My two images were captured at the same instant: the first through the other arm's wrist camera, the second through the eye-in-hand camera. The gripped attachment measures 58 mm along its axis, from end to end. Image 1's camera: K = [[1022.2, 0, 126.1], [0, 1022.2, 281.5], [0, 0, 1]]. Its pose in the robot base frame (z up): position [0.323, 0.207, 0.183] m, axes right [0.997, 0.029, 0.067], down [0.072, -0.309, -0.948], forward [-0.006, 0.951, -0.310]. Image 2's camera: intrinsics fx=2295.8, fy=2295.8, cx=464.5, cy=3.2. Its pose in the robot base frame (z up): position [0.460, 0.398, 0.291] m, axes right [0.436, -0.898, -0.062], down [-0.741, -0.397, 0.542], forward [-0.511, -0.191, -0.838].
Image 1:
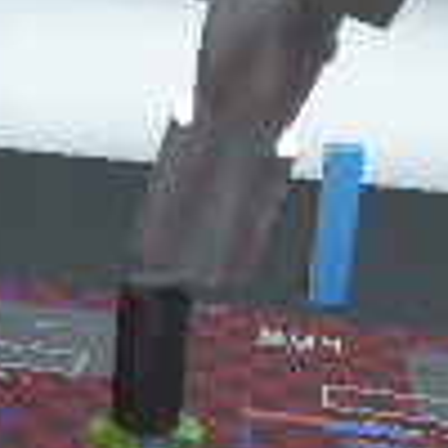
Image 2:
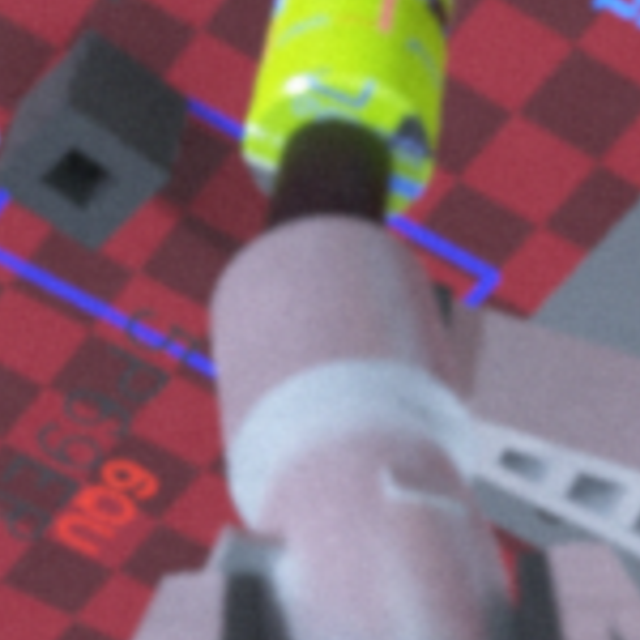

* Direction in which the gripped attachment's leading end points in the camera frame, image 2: [-0.17, -0.43, 0.89]
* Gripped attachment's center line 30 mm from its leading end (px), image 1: (254, 72)
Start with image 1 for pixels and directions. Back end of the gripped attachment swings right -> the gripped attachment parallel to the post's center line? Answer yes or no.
No
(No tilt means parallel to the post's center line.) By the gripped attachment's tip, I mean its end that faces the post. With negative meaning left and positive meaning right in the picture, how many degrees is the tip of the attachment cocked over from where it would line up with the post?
-12°
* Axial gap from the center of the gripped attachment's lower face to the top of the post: 4.4 mm
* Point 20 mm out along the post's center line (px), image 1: (166, 154)
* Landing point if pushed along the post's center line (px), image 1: (190, 282)
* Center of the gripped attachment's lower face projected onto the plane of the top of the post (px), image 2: (328, 279)
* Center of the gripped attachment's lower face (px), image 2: (322, 312)
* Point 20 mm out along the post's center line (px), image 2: (279, 479)
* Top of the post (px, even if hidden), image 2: (308, 320)
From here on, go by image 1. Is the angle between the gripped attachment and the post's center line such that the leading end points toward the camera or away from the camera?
Away
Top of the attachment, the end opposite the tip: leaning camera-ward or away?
Camera-ward
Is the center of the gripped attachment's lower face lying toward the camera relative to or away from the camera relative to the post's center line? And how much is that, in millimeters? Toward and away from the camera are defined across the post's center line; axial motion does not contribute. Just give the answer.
Away, 0.6 mm
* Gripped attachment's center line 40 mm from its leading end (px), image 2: (385, 619)
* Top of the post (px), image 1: (156, 280)
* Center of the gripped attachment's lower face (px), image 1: (192, 255)
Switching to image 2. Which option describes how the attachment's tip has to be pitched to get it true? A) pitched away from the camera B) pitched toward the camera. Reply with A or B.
B
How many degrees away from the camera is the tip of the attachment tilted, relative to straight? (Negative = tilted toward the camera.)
9°
